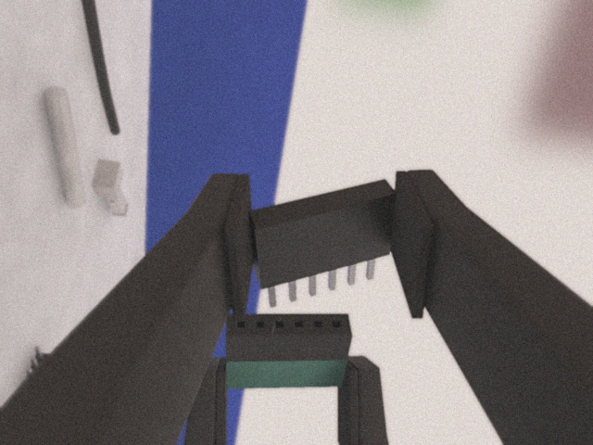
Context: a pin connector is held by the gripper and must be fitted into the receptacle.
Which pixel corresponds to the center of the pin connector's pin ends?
(322, 291)
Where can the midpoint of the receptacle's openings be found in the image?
(289, 323)
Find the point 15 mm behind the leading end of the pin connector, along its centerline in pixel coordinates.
(322, 248)
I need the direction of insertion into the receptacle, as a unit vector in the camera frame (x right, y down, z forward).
[-0.07, 0.77, 0.63]
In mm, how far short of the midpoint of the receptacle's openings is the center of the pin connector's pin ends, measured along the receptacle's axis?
15 mm
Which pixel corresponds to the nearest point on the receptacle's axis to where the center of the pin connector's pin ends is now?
(292, 285)
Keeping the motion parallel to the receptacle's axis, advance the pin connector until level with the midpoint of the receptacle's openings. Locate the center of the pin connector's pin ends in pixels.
(316, 329)
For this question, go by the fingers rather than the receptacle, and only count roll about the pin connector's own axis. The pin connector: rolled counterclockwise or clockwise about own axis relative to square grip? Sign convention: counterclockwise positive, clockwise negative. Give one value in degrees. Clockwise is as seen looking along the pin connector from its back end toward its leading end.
18.6
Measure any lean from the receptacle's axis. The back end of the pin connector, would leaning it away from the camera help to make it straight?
Yes
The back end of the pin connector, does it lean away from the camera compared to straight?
No
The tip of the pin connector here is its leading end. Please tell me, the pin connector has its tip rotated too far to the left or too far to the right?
Too far to the right.
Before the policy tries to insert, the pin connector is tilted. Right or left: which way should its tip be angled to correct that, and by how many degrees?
Left, 5.0 degrees
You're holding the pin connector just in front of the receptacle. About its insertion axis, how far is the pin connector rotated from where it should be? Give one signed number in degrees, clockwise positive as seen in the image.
-15.0°
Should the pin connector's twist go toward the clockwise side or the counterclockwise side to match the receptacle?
clockwise
